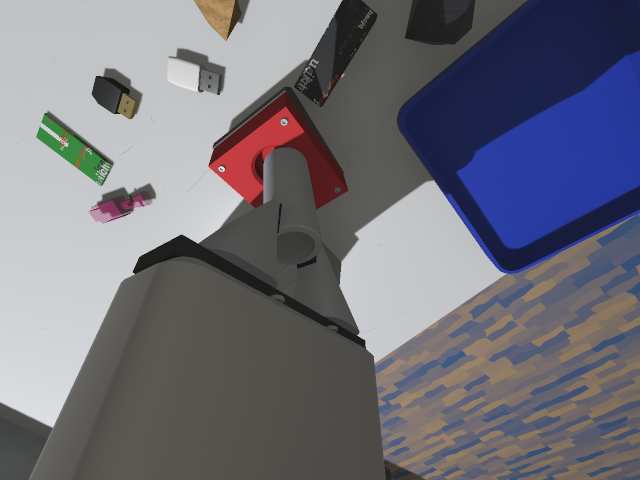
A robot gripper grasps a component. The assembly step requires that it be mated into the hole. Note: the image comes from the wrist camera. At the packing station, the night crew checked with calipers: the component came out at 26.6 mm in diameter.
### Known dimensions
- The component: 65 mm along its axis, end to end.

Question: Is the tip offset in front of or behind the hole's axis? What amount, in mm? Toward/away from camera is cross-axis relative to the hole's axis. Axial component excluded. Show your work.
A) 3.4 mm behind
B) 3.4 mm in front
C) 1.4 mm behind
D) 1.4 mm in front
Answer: Tip at [285, 167], hole at [277, 168]
Gap along the axis ≈ 1.0 mm
Pushed straight in, it lands at [285, 166]
Its miss has a component of 2.1 px toward the viewer
Scale that way ≈ 1.46 px/mm
Offset = 2.1 / 1.46 = 1.4 mm
=> D
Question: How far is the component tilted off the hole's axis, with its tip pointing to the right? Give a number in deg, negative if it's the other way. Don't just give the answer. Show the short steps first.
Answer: Tip at [285, 167]
50 mm back along its center line: [291, 223]
If it were straight, that would be at [288, 222]
The difference has a component of 2.8 px to the right
At about 2.08 px/mm, that's 2.8 / 2.08 = 1.3 mm
Its tail end leans asin(1.3 / 50) = 1° that way, so its tip points to the left
=> -1
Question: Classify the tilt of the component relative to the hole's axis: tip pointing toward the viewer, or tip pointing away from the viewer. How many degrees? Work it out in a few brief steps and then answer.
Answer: If it were straight, the component would be seen about 31° from end-on
It's seen about 32° from end-on
Its tail end leans 32 - 31 = 1° away from the viewer, so its tip points toward the viewer
=> 1 degree toward
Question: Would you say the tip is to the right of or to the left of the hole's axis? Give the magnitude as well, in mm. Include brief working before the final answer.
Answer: Tip at [285, 167], hole at [277, 168]
Gap along the axis ≈ 1.0 mm
Pushed straight in, it lands at [285, 166]
Its miss has a component of 8.7 px to the right
Scale that way ≈ 1.66 px/mm
Offset = 8.7 / 1.66 = 5.2 mm
=> 5.2 mm right
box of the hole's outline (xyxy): [254, 148, 299, 187]
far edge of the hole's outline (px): [277, 187]
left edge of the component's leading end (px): [263, 167]
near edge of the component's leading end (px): [285, 147]
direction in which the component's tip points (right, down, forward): [-0.13, -0.72, 0.68]
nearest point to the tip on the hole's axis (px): [277, 169]
